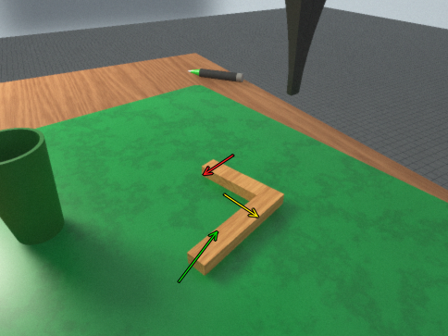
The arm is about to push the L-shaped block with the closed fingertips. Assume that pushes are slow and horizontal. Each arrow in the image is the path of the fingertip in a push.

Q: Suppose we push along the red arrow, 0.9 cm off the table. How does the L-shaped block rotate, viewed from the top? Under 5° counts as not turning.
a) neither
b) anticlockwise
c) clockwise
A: b
